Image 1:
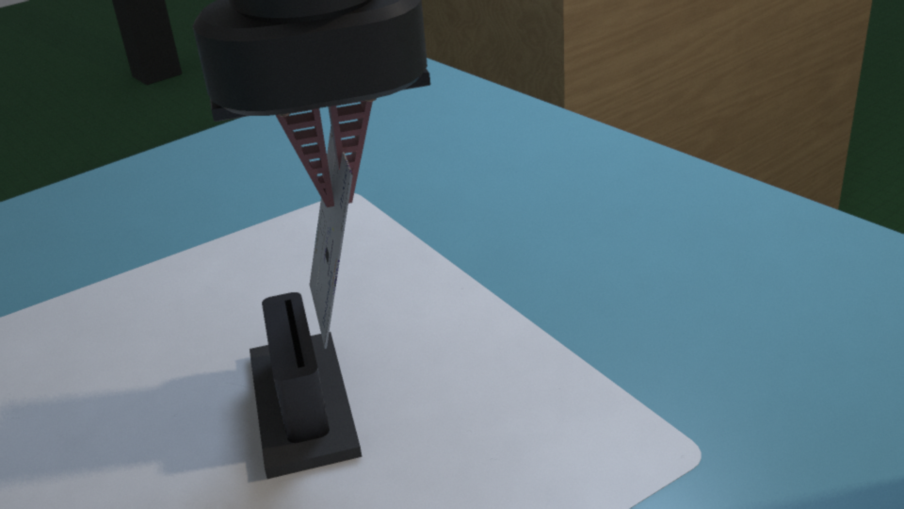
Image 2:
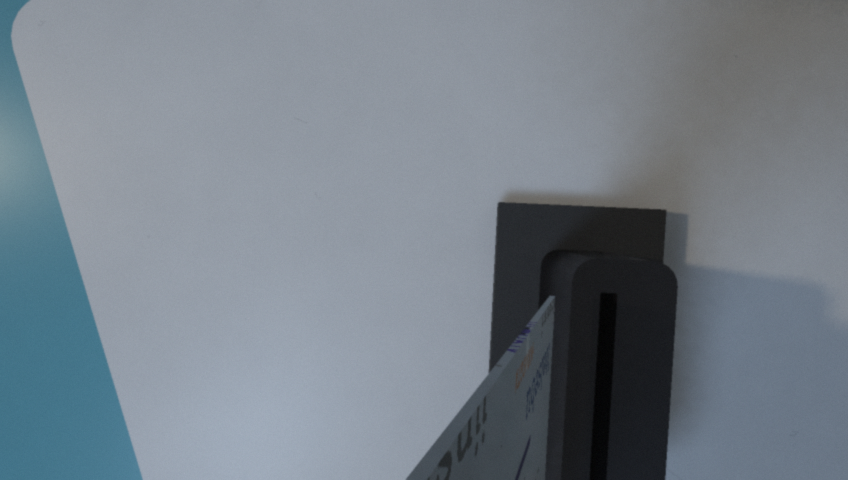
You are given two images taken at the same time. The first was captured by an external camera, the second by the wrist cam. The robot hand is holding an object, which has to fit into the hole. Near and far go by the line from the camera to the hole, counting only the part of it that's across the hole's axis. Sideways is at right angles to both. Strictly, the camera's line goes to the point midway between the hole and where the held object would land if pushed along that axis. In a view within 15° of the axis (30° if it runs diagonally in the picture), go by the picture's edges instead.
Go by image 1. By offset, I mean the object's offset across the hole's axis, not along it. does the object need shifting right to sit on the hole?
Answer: no

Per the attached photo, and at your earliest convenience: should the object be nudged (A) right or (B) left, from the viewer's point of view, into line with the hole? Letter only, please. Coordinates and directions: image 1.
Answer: B

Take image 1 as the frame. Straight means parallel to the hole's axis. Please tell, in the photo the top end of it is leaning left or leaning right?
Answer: right

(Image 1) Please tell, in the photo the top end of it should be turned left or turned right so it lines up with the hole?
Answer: left

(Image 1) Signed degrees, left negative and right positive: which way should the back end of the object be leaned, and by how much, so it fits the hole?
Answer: -15°
